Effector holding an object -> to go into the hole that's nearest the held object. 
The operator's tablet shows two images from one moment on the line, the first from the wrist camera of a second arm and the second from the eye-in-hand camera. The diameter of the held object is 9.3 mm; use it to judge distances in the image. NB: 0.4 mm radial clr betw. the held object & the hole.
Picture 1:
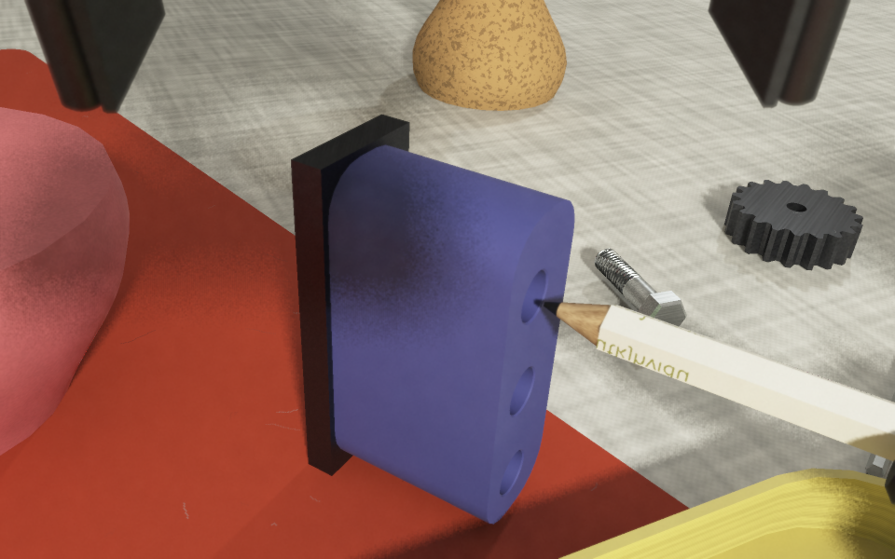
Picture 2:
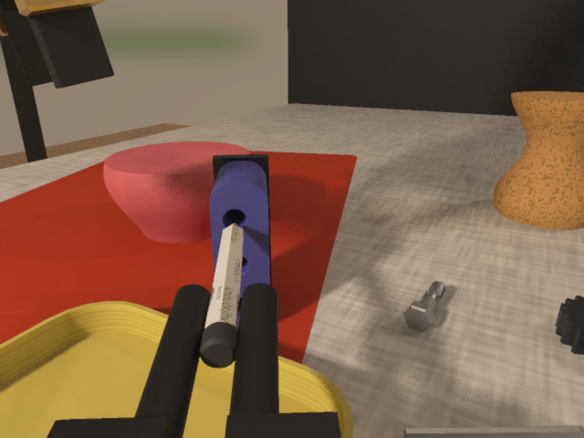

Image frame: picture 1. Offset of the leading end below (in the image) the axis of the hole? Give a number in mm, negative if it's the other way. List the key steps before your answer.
Leading end at (544, 304), hole at (535, 297)
Gap along the axis ≈ 2.0 mm
Pushed straight in, it lands at (534, 300)
Its miss has a component of 3.2 px down in the image
Scale that way ≈ 5.52 px/mm
Offset = 3.2 / 5.52 = 0.6 mm
=> +0.6
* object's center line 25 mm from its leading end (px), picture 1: (678, 353)
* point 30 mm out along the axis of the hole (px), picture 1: (697, 355)
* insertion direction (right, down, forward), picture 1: [-0.85, -0.32, 0.41]
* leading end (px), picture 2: (234, 223)
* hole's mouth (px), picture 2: (234, 220)
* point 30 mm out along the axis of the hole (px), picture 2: (231, 250)
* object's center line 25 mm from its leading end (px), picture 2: (231, 248)
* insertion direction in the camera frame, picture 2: [-0.07, -0.36, 0.93]
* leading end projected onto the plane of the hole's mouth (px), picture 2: (234, 221)
